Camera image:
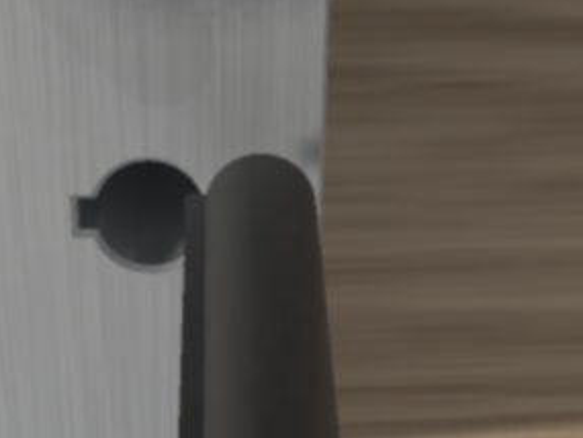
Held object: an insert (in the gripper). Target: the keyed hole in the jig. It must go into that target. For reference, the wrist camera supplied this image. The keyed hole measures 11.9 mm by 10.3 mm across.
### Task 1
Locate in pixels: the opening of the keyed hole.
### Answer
(150, 216)

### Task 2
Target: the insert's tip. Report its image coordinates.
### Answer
(260, 207)

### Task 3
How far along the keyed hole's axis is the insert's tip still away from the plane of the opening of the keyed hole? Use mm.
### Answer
7.7 mm

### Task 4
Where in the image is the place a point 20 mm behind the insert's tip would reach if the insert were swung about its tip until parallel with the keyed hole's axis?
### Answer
(264, 319)

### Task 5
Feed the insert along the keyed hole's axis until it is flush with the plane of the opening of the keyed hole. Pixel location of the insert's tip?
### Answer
(258, 170)

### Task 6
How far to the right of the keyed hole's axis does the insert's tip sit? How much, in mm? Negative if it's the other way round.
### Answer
9.8

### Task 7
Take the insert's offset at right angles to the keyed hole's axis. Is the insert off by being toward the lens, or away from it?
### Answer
Toward the lens, 4.7 mm.

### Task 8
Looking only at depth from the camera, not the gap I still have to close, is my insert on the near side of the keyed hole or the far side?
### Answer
It's on the near side.

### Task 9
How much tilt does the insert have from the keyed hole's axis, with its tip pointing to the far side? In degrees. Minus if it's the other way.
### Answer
0

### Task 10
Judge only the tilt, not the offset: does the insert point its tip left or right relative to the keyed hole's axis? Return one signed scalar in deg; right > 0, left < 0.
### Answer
0
